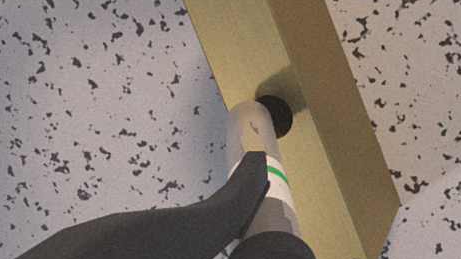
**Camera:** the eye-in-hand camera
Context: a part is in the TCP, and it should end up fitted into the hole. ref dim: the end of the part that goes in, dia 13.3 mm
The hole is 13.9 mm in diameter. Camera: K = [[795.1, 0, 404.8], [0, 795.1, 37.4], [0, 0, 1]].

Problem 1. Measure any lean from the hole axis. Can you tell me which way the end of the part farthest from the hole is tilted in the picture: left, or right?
Right
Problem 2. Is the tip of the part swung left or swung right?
It's swung left.
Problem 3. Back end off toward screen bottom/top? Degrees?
Toward screen top, 3°
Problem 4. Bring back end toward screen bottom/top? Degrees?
Toward screen bottom, 3°
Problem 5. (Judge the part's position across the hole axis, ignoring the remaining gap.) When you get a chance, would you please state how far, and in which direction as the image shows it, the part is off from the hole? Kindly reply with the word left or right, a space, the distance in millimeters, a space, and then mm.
left 4.9 mm
